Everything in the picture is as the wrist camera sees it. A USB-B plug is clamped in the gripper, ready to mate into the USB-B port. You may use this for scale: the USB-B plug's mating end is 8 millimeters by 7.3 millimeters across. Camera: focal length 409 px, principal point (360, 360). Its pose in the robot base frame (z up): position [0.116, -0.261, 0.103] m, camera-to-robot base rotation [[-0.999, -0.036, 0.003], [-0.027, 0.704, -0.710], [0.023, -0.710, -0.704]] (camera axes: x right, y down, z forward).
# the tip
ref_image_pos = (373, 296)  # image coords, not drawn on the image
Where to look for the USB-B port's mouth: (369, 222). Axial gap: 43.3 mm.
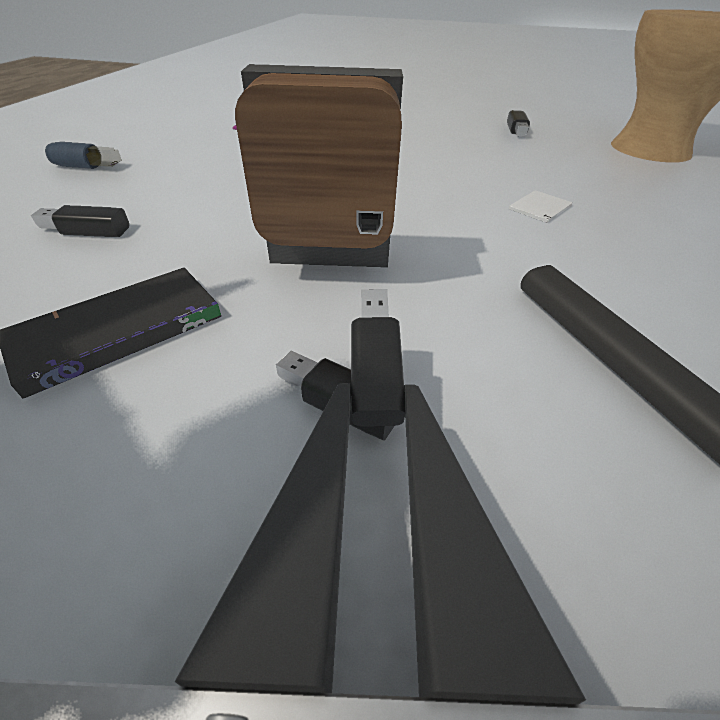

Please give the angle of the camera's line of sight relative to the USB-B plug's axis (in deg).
50
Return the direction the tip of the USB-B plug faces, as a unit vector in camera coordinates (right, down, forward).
[-0.01, -0.86, 0.52]
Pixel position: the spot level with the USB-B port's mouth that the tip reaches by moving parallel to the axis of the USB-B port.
(374, 230)
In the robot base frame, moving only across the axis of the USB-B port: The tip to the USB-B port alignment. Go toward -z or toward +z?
+z
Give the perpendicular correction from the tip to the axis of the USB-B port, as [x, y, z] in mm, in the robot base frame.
[2.0, 0.0, 3.0]
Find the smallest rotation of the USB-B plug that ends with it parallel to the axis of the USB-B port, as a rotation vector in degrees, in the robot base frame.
[14, 0, -3]
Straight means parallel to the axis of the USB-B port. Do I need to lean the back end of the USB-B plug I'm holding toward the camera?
Yes.
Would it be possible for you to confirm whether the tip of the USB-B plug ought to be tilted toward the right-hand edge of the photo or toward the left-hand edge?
It ought to be tilted toward the right-hand edge.
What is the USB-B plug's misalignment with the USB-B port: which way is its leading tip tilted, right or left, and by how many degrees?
Left, 2 degrees
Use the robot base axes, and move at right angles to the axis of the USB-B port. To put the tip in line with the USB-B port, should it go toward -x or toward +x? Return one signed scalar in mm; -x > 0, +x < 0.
-2.0
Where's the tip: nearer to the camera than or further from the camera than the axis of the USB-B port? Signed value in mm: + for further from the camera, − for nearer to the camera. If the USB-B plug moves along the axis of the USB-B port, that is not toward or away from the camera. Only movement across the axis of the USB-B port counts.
+3.1
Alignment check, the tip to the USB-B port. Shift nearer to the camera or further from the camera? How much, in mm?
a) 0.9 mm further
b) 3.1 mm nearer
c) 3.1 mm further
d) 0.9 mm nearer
b
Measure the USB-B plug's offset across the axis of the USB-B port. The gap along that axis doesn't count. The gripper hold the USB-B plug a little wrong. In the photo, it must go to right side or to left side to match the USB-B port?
Left side
